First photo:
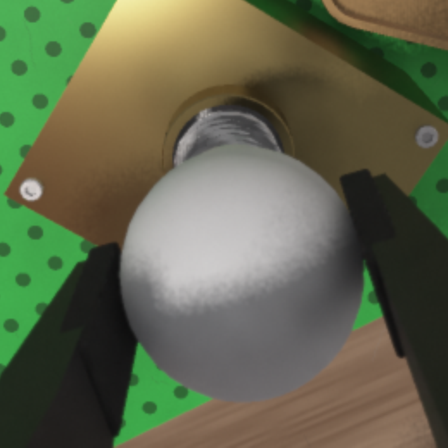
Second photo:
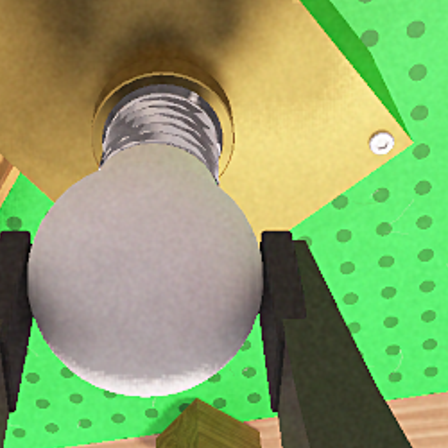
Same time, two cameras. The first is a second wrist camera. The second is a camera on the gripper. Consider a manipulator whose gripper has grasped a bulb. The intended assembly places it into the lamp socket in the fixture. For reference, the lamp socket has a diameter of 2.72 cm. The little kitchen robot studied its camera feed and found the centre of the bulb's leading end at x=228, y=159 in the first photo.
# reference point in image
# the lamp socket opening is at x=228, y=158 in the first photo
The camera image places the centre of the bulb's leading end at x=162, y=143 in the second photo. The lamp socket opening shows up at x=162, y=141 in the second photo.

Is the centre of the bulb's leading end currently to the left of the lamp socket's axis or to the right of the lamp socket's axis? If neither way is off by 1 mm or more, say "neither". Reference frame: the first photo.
neither

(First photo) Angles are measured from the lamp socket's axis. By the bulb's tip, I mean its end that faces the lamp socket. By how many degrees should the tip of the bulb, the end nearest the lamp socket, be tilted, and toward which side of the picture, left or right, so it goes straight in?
3° to the right

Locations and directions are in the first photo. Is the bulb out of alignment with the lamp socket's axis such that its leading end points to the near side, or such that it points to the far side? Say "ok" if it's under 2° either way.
ok
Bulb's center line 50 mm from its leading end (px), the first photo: x=241, y=259
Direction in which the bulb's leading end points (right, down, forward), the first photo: [-0.06, -0.19, 0.98]
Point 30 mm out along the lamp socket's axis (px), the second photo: x=162, y=210
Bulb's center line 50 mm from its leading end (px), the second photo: x=146, y=268
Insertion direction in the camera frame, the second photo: [0.00, -0.59, 0.81]
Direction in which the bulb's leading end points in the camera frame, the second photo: [0.05, -0.59, 0.81]
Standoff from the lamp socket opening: 1 mm
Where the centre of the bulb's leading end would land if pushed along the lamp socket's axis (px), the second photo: x=162, y=141
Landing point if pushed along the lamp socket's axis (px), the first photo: x=228, y=158
